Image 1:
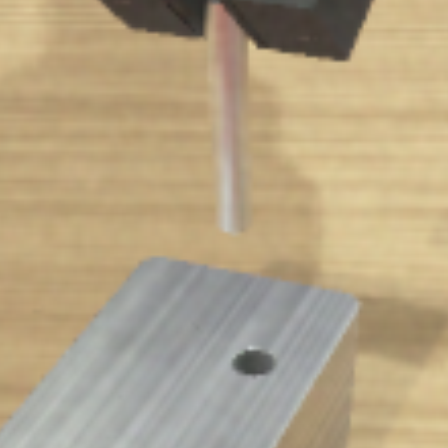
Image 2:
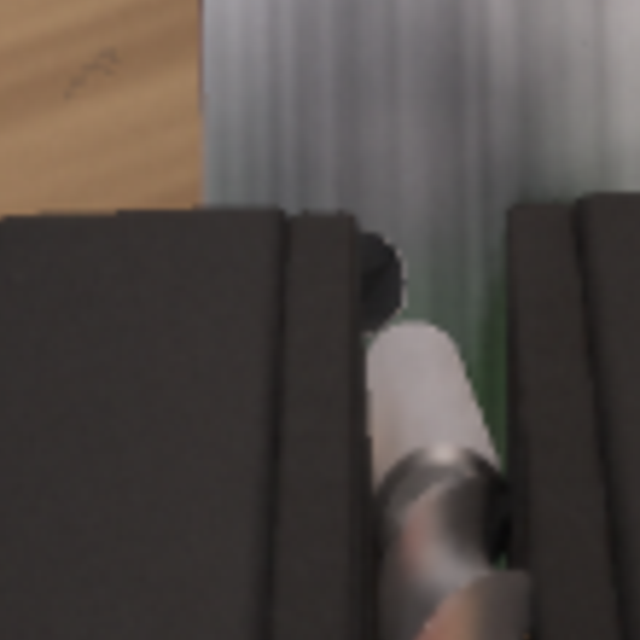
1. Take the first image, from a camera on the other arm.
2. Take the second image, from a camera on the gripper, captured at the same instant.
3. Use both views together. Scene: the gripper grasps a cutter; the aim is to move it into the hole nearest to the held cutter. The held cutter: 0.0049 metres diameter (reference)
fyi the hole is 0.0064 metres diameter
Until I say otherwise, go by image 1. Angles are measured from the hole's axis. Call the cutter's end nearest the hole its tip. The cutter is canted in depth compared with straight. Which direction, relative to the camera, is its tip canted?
Away from the camera
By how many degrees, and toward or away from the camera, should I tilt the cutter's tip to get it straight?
4.9 degrees, toward the camera.
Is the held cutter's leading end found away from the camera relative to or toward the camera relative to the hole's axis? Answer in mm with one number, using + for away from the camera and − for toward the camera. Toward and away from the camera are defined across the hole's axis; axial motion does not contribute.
1.0
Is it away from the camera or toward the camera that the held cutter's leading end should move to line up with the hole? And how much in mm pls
Toward, 1.0 mm
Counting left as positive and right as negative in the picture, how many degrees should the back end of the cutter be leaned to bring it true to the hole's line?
-2.8°
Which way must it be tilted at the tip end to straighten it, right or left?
left
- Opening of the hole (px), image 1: (254, 362)
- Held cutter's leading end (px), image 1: (234, 224)
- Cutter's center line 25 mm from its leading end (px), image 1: (227, 47)
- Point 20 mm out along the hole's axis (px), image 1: (257, 235)
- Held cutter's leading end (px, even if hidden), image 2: (412, 370)
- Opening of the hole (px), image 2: (353, 283)
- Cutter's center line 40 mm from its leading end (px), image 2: (456, 584)
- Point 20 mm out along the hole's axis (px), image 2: (349, 369)
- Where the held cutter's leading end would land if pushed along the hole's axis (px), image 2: (405, 280)
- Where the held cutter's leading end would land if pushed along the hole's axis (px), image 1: (232, 357)
